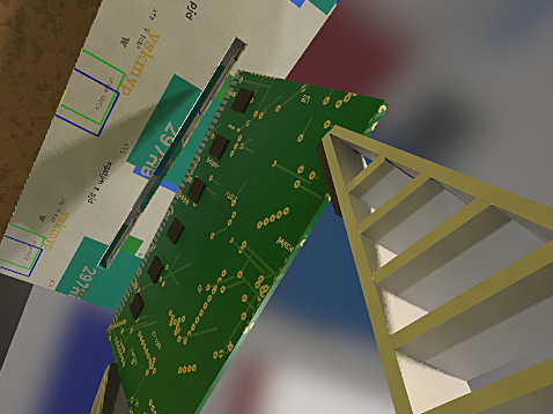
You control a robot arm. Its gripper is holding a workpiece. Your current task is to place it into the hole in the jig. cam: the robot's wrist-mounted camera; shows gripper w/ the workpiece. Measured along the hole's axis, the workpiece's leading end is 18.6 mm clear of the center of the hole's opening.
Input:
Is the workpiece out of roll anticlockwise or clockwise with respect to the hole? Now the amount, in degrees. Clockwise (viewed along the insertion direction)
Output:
0 deg

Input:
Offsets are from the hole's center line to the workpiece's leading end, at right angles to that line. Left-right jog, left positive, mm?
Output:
1.6 mm

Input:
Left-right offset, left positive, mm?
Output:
-1.6 mm

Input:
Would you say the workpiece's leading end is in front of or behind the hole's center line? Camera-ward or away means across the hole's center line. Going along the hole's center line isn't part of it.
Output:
behind

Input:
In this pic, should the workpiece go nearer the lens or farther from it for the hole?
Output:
Nearer

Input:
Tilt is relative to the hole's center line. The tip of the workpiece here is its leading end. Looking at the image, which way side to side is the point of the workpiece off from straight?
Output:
Left

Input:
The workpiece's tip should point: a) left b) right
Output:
b

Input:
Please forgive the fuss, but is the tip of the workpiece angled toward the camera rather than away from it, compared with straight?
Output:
No

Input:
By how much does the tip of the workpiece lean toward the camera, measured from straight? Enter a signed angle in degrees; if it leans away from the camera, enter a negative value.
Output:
-11°

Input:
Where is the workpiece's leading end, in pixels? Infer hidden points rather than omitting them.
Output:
[167, 213]

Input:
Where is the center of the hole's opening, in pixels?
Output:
[159, 173]

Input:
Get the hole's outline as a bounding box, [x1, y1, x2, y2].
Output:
[97, 39, 245, 269]

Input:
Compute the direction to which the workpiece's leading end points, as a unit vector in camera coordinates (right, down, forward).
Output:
[-0.33, -0.46, 0.83]

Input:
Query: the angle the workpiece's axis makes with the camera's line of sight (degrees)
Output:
27 deg

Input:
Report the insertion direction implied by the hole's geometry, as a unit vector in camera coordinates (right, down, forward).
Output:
[-0.10, -0.65, 0.75]

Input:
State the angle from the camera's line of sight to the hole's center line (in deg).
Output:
29 deg

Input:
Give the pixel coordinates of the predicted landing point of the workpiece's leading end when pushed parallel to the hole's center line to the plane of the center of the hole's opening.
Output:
[165, 184]

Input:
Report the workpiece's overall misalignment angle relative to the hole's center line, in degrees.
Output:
18 deg
